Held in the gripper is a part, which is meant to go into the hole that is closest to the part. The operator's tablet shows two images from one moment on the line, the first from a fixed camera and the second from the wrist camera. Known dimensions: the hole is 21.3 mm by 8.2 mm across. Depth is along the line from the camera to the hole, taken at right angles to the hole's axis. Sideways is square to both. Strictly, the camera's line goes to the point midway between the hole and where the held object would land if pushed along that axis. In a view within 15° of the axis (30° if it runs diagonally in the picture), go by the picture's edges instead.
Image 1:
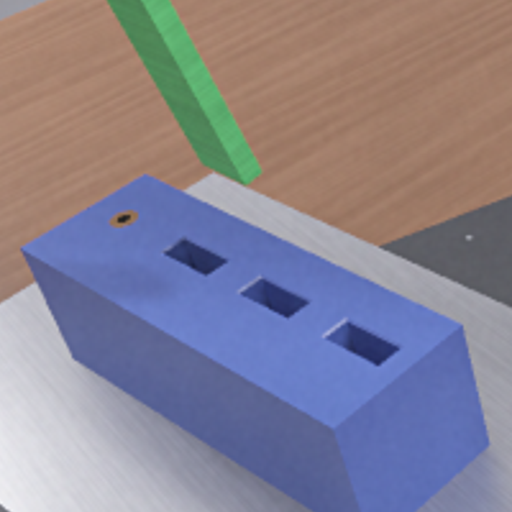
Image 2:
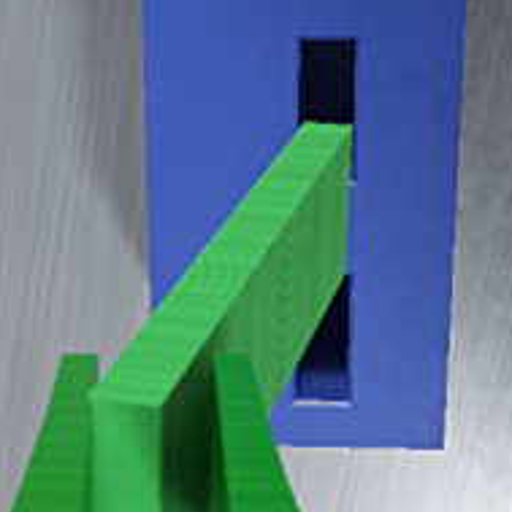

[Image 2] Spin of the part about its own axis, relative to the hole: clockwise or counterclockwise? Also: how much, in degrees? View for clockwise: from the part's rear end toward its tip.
2° clockwise
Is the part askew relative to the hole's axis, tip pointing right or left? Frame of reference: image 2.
Right
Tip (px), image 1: (232, 168)
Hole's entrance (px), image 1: (274, 296)
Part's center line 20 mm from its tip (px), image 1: (198, 109)
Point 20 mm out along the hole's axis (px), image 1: (254, 238)
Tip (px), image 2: (325, 198)
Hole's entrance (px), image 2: (326, 111)
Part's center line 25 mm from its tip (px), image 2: (283, 263)
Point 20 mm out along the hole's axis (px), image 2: (324, 148)
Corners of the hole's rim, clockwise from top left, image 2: (298, 39), (356, 39), (352, 181), (297, 181)
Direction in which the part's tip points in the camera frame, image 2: [0.29, -0.38, 0.87]
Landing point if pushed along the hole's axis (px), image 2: (328, 113)
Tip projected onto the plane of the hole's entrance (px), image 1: (275, 296)
